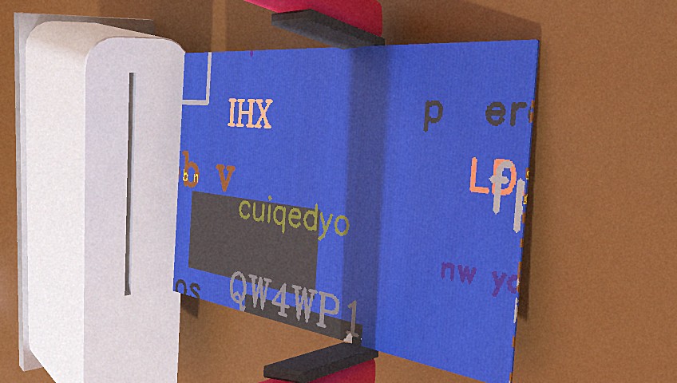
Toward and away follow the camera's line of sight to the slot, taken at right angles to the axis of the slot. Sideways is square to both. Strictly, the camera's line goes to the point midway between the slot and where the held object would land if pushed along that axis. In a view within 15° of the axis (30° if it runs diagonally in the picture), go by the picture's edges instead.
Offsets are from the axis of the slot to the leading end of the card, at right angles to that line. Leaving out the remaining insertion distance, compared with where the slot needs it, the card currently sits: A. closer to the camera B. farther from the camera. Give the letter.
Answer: B
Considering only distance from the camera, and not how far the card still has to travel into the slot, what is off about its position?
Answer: It is too far from the camera
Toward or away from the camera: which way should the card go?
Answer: Toward the camera
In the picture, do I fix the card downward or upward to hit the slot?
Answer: Fix it downward in the picture.
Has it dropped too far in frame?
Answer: No
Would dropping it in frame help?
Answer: Yes
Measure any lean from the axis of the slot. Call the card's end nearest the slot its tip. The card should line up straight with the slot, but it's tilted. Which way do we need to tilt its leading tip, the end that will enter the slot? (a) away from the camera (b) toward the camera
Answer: a
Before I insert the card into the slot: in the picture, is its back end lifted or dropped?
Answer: Lifted
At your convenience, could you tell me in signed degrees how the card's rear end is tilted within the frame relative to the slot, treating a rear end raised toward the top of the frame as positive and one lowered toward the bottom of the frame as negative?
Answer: +12°
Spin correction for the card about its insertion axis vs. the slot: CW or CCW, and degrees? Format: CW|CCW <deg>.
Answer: CCW 6
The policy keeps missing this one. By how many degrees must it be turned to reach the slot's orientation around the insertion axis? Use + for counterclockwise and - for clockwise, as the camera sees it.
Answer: 6°
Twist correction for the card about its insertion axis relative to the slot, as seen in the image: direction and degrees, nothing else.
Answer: counterclockwise 6°
